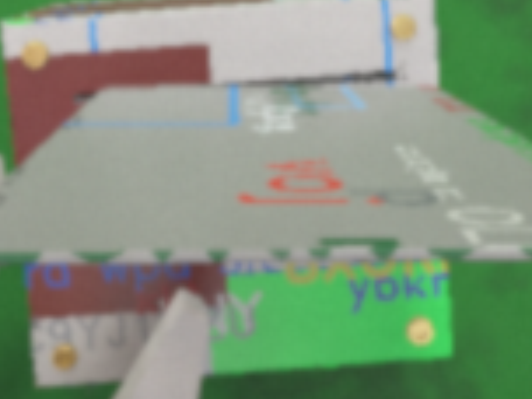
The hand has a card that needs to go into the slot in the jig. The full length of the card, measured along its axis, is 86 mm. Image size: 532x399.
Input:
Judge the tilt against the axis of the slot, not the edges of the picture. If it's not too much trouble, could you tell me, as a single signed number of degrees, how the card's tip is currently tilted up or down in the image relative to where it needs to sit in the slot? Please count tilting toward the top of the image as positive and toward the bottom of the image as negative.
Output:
-2°
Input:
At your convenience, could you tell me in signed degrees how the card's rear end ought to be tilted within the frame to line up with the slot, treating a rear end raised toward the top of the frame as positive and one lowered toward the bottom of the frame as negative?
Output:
-2°
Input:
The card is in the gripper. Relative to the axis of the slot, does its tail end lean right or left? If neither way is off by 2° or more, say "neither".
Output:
neither
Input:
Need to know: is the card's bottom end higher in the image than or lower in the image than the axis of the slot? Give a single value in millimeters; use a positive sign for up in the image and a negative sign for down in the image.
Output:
0.1
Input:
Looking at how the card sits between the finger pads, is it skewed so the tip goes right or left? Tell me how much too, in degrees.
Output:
2° left
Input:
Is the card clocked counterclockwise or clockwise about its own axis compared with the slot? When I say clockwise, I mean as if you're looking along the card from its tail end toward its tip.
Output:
clockwise
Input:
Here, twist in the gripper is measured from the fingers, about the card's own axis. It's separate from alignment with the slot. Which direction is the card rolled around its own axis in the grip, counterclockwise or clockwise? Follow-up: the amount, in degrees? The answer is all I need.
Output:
0°
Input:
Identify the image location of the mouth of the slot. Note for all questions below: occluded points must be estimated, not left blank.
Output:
[235, 86]
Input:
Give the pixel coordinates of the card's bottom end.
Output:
[269, 88]
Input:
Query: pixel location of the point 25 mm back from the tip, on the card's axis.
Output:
[276, 112]
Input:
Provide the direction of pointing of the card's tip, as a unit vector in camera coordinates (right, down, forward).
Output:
[-0.03, -0.06, 1.00]
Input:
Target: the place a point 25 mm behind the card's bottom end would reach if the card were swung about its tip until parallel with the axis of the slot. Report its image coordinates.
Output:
[273, 119]
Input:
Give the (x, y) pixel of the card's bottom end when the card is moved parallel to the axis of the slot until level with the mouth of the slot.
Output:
[268, 86]
